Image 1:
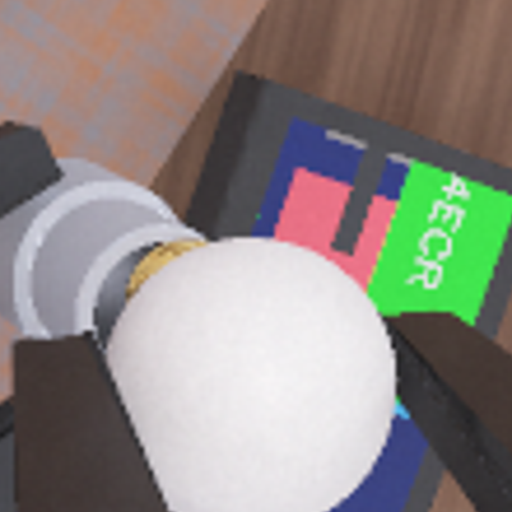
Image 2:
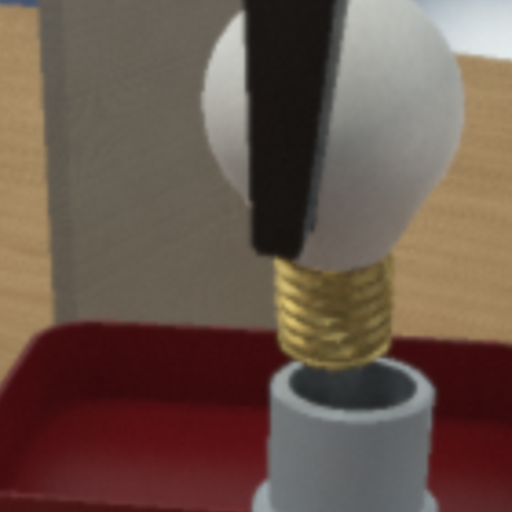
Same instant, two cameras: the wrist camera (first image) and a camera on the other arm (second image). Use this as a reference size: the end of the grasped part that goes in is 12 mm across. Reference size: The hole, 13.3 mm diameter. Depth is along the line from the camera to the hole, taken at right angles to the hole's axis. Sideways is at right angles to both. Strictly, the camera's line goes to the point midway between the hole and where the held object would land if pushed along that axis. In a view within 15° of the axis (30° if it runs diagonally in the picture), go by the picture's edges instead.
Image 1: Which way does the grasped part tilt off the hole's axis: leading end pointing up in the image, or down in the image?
Up
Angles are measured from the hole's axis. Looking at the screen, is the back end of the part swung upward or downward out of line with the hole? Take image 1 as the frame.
downward
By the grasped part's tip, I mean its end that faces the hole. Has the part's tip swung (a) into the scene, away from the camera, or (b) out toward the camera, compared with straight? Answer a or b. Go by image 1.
a
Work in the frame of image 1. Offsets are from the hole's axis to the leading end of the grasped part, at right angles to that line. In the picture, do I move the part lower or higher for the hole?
Move it lower in the picture.
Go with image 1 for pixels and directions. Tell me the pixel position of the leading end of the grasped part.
(184, 297)
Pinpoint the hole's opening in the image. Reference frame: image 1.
(157, 309)
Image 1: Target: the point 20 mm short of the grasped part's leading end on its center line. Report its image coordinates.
(231, 361)
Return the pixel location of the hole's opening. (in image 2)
(352, 384)
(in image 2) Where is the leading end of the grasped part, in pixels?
(334, 339)
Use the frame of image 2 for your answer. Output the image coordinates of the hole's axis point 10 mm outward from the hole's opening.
(357, 292)
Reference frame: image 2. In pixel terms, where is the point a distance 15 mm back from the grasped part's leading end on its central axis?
(334, 211)
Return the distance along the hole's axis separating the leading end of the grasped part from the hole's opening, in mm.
4
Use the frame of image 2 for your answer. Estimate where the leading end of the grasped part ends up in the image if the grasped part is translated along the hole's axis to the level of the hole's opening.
(333, 378)
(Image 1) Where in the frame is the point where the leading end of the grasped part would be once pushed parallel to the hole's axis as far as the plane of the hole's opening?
(165, 285)
